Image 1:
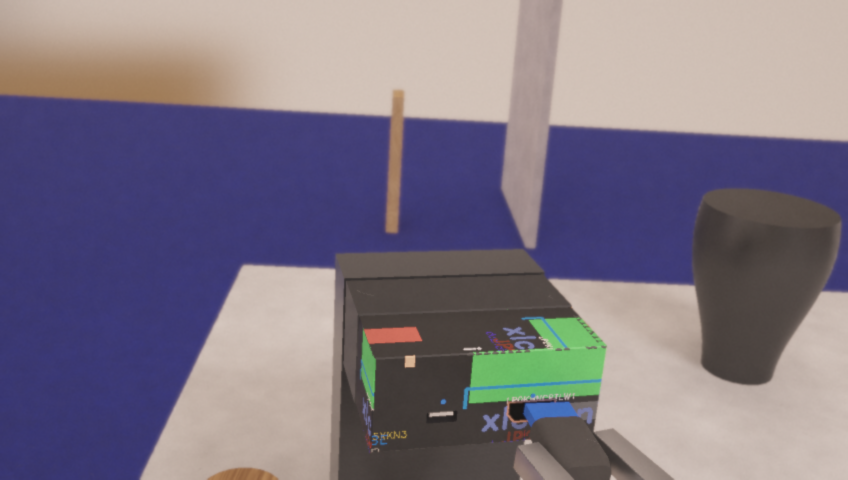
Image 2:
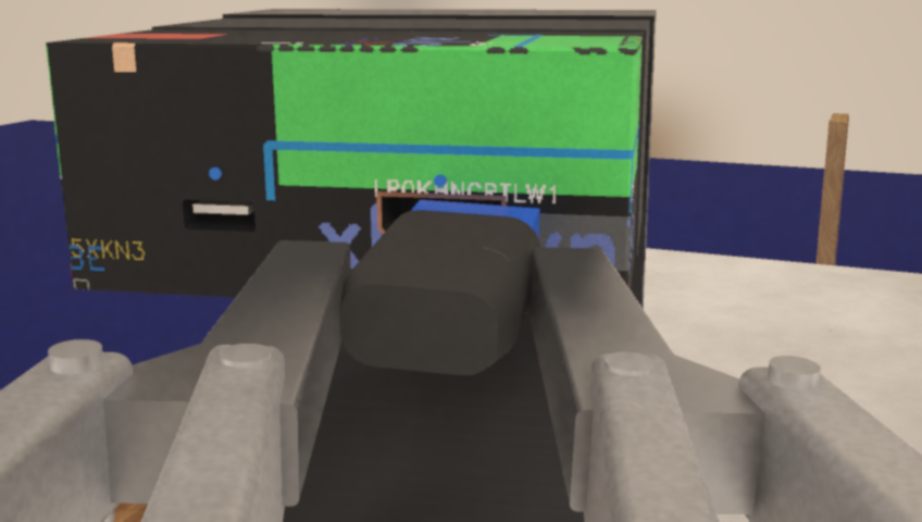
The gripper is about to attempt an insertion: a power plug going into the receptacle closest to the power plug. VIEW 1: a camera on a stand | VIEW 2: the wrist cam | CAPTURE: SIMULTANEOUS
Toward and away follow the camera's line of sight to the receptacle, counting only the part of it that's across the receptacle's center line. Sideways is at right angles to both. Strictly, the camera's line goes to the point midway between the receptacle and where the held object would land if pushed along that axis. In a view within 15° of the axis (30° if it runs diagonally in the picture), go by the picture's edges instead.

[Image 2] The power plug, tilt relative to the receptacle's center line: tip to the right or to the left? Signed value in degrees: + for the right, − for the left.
0
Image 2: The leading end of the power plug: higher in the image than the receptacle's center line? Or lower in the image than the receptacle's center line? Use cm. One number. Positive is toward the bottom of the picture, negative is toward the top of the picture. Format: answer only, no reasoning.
0.03
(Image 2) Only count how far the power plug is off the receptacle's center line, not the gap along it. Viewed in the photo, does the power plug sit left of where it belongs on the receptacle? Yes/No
No
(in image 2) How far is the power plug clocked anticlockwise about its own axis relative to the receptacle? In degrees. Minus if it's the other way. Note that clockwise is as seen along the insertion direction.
-2
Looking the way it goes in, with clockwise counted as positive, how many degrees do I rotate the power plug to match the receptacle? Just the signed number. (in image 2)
-2
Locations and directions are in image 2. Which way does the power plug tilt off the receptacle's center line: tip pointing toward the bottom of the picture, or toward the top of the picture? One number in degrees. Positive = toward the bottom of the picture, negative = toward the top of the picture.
-3
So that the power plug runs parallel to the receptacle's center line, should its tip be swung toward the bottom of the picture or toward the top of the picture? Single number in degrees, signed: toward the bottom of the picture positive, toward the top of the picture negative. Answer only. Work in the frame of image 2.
3
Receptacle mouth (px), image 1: (531, 410)
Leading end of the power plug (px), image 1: (545, 410)
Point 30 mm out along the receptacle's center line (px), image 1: (558, 453)
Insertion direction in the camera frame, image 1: [-0.22, -0.34, 0.91]
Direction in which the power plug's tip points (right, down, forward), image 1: [-0.22, -0.39, 0.89]
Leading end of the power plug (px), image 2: (479, 228)
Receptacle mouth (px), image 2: (441, 224)
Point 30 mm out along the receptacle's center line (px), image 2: (394, 277)
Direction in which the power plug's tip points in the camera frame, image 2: [0.18, -0.32, 0.93]
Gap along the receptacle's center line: 0.04 cm
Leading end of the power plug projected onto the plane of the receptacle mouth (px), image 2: (479, 228)
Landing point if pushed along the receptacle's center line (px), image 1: (545, 410)
